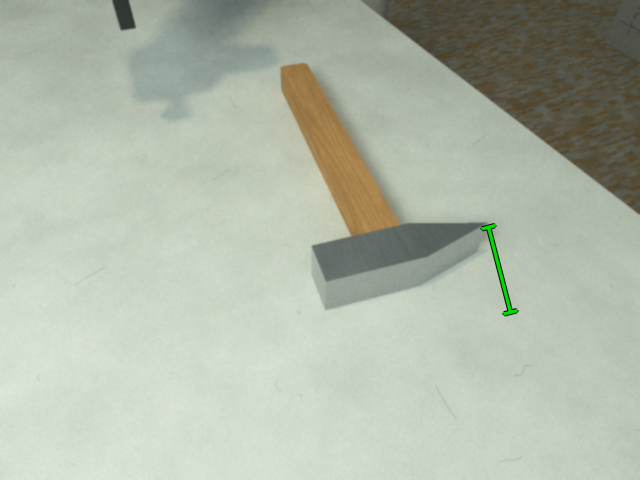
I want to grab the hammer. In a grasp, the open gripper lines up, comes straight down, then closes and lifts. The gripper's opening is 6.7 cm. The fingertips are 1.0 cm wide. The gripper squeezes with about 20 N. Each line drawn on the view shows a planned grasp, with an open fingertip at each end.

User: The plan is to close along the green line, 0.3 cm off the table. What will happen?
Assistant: The fingers miss it, and close on air.
